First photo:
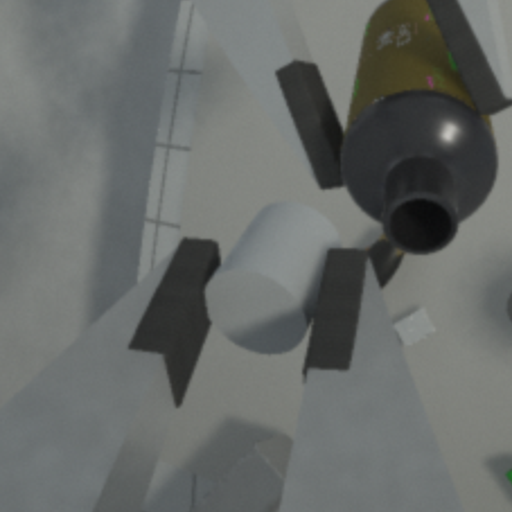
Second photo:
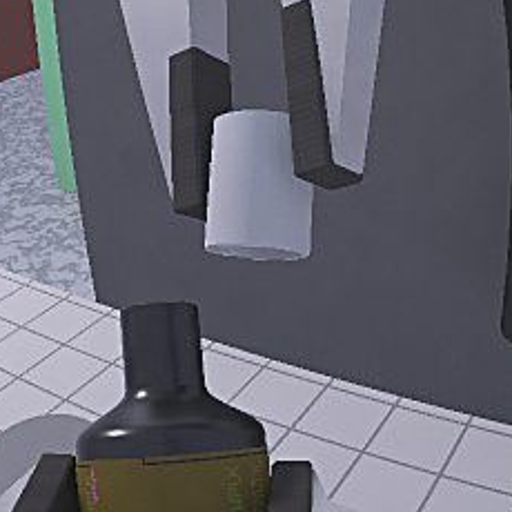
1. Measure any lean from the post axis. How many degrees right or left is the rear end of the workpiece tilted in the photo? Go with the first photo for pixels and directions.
10° left.

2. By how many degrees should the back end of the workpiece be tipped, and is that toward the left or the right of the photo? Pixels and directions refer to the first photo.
10°, toward the right.

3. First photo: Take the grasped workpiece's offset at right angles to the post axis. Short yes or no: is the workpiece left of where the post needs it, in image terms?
Yes

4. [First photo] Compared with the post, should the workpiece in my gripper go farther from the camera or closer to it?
It should go closer to the camera.
